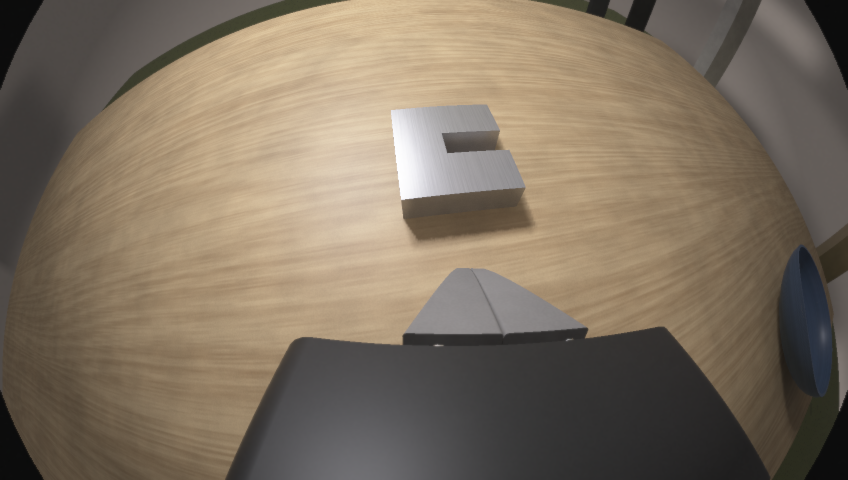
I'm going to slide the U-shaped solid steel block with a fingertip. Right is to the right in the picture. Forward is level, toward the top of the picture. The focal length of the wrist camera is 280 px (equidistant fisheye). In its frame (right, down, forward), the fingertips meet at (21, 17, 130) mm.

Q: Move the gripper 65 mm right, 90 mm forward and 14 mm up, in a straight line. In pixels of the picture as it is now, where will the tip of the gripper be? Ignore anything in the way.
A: (556, 134)

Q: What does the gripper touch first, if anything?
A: The U-shaped solid steel block
